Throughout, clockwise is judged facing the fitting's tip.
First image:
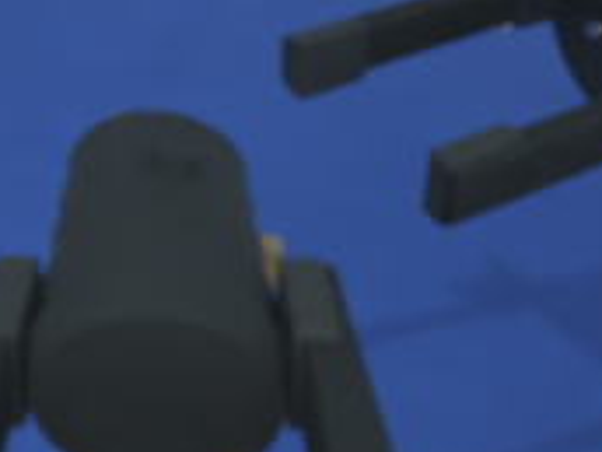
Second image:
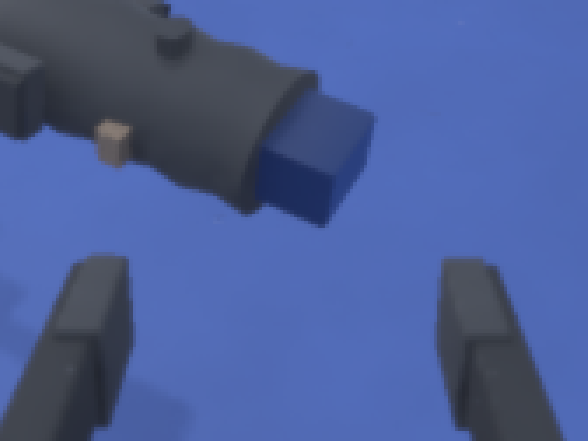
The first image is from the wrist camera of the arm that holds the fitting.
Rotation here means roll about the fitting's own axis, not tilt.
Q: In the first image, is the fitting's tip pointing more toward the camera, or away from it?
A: Away
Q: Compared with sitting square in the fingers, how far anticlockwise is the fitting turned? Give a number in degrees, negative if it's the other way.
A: +9.8
